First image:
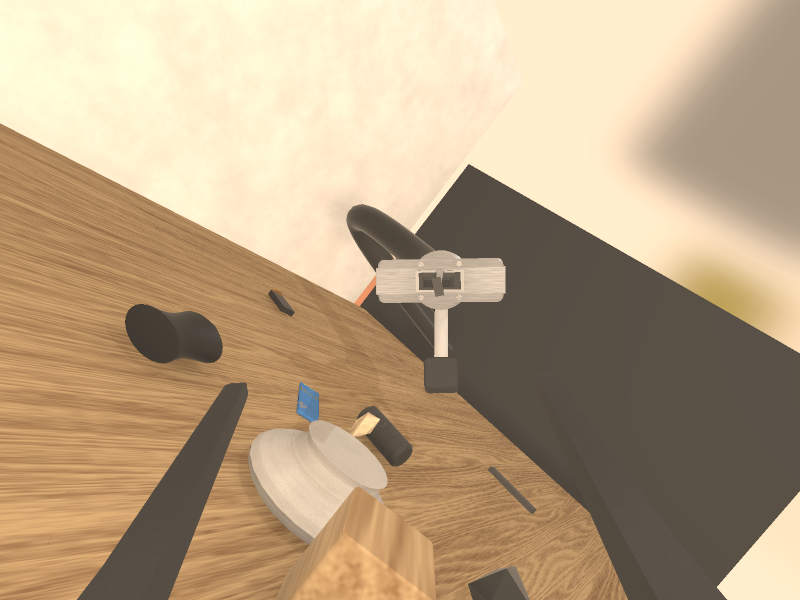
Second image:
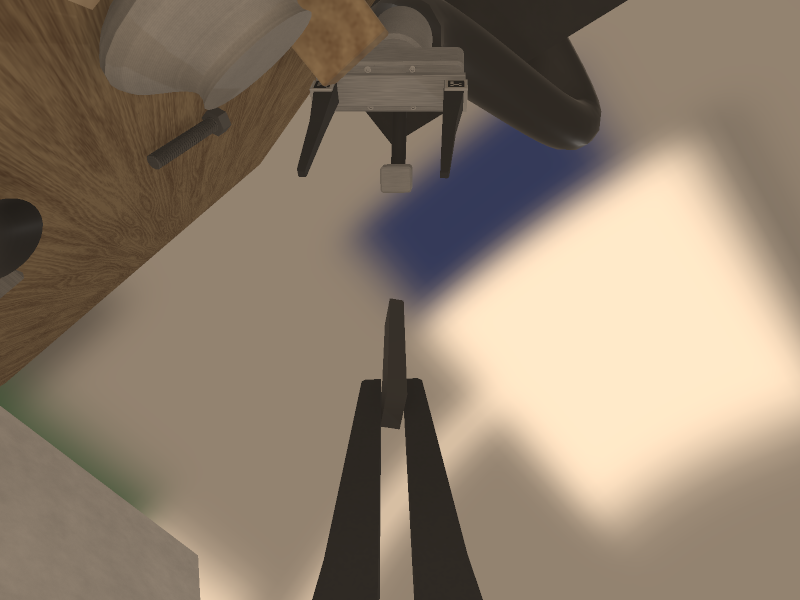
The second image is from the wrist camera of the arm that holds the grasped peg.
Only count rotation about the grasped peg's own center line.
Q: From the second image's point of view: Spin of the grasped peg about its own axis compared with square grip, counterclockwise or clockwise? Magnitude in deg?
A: 11 deg clockwise
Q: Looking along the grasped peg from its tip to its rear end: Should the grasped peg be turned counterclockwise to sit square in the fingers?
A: No
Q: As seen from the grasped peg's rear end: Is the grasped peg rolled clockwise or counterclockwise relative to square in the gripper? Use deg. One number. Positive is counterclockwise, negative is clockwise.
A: -11
